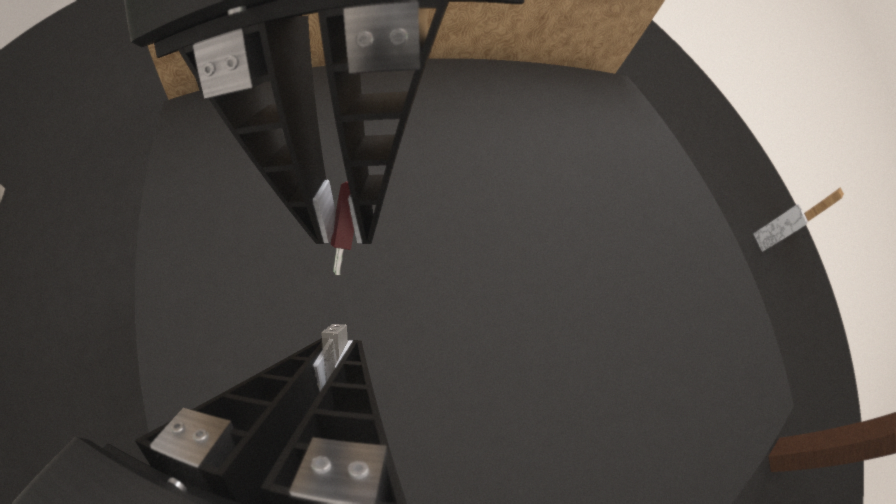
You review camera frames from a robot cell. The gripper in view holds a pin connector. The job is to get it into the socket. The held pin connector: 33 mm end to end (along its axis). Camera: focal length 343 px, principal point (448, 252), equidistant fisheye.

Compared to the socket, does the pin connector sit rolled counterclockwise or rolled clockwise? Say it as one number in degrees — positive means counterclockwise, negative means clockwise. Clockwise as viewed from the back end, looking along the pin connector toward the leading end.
28
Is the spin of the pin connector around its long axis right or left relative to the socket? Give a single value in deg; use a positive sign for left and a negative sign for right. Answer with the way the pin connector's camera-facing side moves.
-28
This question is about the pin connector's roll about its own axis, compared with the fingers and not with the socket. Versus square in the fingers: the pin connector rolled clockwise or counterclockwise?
counterclockwise
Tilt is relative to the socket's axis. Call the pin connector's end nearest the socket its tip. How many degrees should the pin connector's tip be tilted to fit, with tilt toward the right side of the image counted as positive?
9°
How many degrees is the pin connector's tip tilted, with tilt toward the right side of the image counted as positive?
-9°
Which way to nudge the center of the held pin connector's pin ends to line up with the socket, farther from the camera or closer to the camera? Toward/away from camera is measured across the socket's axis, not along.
closer
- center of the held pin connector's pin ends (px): (336, 273)
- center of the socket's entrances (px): (334, 327)
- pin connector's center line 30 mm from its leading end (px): (349, 192)
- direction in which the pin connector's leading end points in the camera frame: [-0.17, 0.98, 0.03]
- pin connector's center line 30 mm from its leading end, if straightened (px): (336, 191)
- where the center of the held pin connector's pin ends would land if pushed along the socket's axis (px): (338, 324)
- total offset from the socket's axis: 4.4 mm
